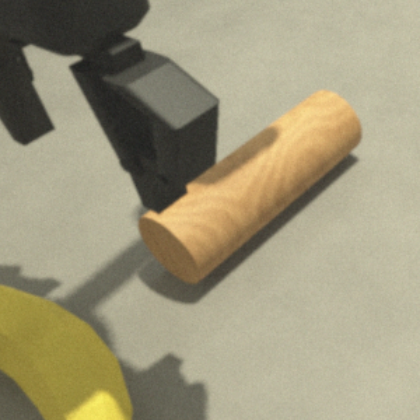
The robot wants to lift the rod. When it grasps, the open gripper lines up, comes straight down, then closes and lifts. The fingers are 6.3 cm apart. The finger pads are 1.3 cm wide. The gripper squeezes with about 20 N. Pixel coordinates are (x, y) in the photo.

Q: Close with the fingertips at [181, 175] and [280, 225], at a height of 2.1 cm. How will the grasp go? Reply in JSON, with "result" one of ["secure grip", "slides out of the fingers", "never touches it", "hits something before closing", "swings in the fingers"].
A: {"result": "secure grip"}
